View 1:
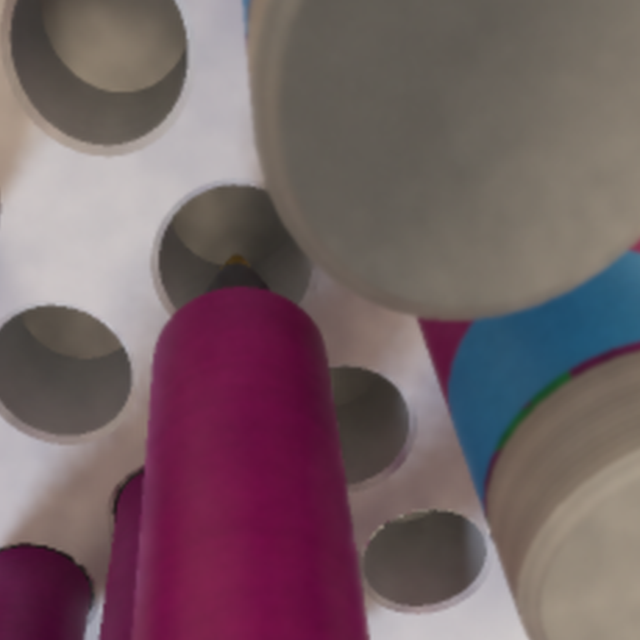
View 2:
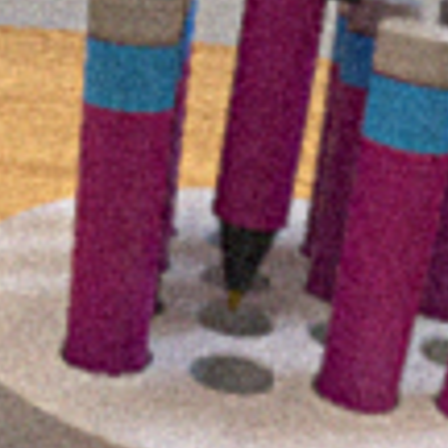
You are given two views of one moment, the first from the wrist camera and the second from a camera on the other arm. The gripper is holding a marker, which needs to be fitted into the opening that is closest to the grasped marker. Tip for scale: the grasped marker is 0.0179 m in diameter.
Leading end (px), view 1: [236, 261]
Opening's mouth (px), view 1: [235, 267]
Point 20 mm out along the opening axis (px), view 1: [238, 341]
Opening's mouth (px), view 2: [234, 318]
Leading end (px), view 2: [232, 310]
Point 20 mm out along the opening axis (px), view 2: [246, 240]
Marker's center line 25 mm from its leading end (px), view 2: [250, 208]
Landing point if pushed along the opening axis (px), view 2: [230, 320]
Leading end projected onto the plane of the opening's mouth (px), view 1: [235, 252]

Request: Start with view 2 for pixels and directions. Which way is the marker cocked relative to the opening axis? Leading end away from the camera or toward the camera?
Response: Toward

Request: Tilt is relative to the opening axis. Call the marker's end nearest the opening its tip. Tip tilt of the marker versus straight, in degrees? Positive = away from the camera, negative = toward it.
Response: -5°

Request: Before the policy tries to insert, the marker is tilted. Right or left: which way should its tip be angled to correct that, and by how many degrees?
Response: Right, 2 degrees

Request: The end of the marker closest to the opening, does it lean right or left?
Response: It leans left.

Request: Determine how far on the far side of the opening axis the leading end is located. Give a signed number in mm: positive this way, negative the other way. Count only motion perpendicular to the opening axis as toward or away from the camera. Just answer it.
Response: -2
